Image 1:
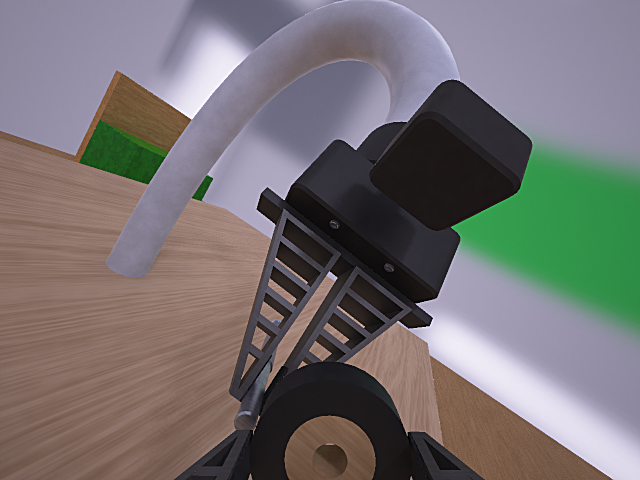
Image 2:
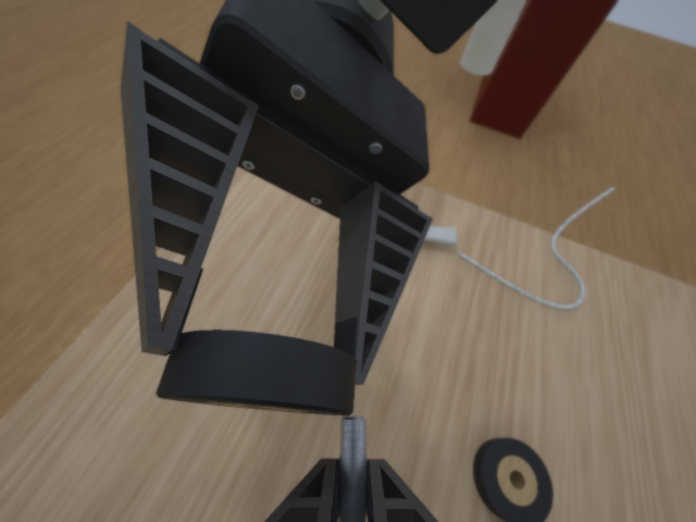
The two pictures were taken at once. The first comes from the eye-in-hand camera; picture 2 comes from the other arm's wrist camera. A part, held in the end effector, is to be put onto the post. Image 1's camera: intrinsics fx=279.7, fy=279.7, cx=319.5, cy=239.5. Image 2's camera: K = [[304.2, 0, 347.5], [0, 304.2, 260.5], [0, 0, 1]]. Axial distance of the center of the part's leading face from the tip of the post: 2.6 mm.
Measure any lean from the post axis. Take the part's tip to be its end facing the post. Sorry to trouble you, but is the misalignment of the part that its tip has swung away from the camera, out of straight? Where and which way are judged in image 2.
No
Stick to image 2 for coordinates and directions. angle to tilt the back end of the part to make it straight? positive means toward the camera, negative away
+5°
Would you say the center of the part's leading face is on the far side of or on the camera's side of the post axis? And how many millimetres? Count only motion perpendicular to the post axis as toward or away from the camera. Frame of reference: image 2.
13.8 mm to the camera's side
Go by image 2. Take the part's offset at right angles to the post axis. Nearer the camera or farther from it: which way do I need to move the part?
Farther from it.
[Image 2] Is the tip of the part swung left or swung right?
It's swung left.
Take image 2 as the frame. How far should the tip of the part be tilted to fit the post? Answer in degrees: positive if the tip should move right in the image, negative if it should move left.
+4°
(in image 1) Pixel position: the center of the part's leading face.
(329, 430)
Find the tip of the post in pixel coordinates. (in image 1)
(244, 423)
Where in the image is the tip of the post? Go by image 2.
(353, 416)
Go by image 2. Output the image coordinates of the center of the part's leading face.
(259, 407)
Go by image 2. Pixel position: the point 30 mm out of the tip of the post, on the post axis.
(354, 319)
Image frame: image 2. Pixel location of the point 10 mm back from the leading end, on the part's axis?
(267, 367)
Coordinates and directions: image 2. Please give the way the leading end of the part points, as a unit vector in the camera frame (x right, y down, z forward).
[-0.08, 0.88, -0.47]
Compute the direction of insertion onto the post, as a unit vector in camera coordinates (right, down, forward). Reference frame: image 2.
[-0.02, 0.92, -0.39]
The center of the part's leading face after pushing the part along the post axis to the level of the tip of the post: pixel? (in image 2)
(258, 418)
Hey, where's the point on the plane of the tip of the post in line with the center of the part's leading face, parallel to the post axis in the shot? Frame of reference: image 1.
(329, 425)
